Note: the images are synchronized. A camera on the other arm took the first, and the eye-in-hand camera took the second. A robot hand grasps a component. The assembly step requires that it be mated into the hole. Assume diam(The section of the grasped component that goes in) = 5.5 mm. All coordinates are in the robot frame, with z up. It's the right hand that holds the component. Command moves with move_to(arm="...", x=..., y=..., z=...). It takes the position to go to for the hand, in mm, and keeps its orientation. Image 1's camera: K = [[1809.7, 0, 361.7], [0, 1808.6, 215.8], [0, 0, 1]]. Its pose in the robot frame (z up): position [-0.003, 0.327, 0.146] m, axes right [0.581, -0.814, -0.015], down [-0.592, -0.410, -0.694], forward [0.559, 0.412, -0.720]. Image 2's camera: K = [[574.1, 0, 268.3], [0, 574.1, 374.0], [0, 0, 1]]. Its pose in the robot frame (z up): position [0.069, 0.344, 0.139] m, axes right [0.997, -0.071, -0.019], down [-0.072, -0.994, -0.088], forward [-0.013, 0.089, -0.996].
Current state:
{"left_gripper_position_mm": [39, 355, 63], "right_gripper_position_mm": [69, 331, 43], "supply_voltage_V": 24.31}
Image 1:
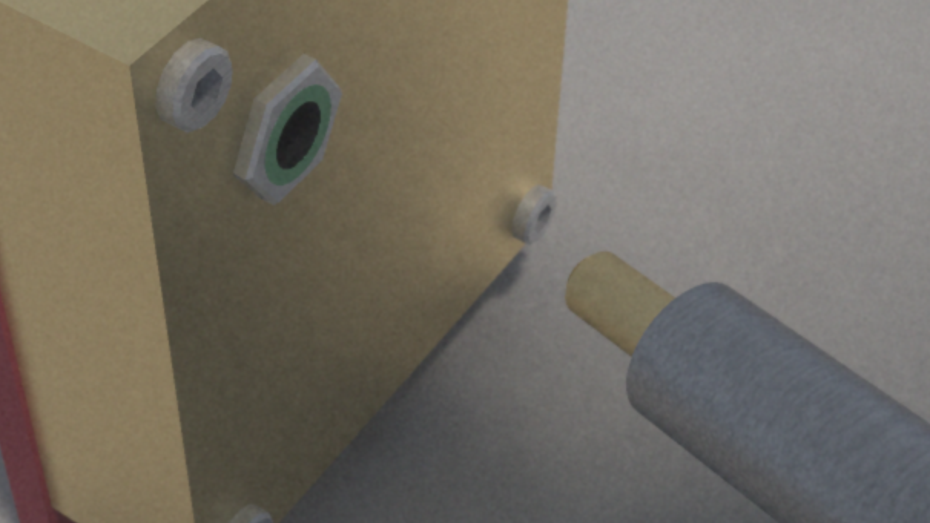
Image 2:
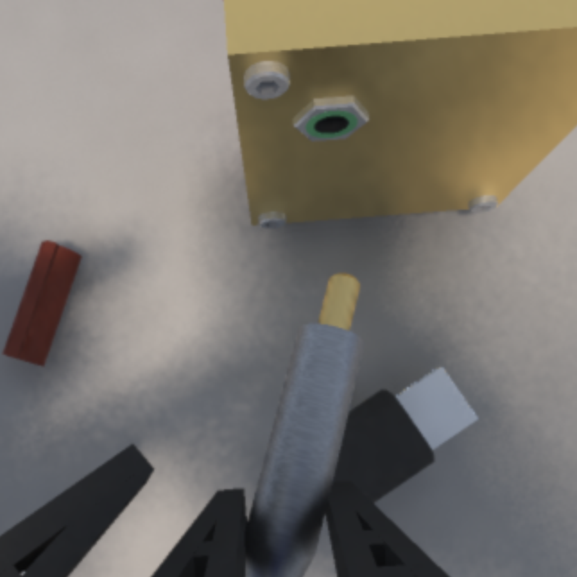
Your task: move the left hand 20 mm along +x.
move_to(arm="left", x=59, y=355, z=63)
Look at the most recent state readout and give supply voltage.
24.31 V
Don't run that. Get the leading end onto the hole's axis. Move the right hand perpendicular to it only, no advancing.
move_to(arm="right", x=69, y=331, z=44)
